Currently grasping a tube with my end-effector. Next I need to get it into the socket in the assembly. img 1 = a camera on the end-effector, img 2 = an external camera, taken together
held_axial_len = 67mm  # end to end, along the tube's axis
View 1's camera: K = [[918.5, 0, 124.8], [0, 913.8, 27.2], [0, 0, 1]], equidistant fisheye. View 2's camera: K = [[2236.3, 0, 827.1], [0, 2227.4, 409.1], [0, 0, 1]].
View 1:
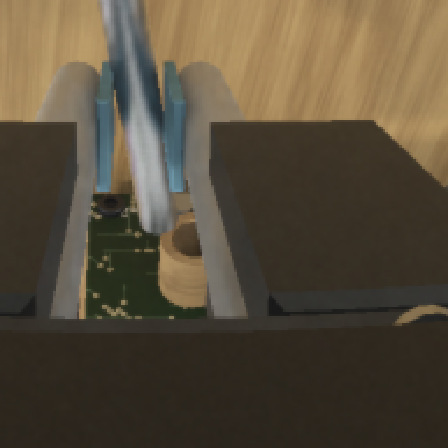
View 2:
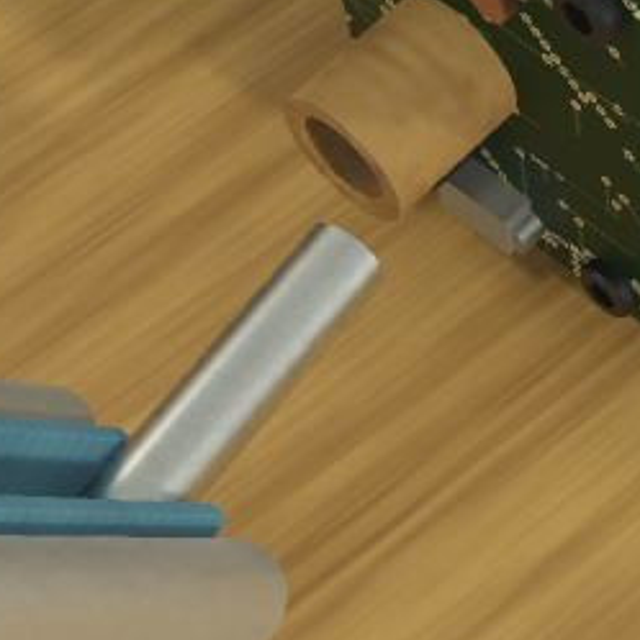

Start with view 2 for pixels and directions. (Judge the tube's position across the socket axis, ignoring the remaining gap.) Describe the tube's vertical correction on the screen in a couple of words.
Move it up
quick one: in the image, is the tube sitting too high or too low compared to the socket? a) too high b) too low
b
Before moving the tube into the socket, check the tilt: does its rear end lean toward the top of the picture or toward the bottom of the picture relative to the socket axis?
down
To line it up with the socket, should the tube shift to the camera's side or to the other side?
the other side
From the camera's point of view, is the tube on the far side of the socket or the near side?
The near side
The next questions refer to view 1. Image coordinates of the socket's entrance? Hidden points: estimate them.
[194, 238]
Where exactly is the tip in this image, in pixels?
[159, 219]
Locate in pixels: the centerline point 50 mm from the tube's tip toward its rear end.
[128, 38]
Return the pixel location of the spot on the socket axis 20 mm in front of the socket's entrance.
[199, 176]
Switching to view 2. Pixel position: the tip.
[349, 254]
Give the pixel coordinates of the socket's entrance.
[341, 160]
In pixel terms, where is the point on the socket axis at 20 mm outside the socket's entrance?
[185, 300]
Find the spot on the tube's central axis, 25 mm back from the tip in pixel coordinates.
[174, 457]
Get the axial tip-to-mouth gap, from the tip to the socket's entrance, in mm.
7.1 mm
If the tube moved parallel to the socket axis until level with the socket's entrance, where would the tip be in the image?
[402, 204]
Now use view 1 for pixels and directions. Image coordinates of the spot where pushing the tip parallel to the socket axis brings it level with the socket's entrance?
[158, 239]
